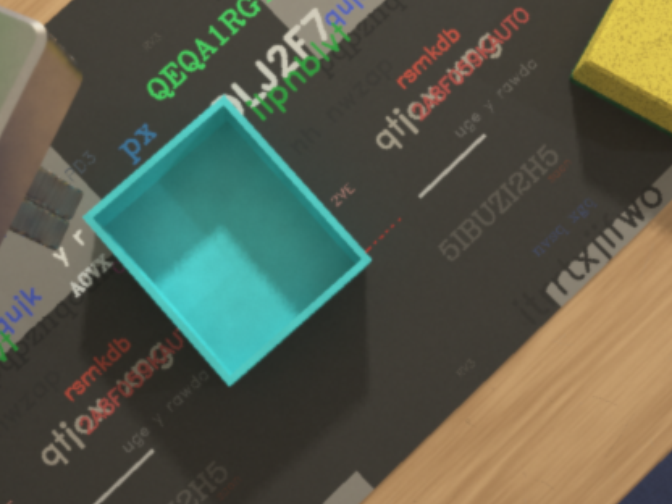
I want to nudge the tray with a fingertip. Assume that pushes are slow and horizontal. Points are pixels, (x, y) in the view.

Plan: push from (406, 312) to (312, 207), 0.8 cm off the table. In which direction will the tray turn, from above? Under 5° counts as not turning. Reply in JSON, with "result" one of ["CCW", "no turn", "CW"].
{"result": "CCW"}
